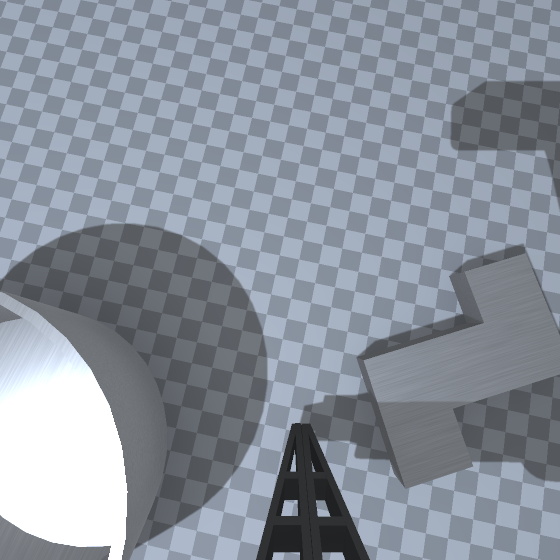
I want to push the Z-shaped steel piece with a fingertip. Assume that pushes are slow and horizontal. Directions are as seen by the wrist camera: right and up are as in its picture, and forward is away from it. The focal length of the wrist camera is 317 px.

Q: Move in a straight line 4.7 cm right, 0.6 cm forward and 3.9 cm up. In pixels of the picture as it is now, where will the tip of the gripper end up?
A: [403, 337]

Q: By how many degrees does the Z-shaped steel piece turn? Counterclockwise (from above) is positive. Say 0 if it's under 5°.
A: -17
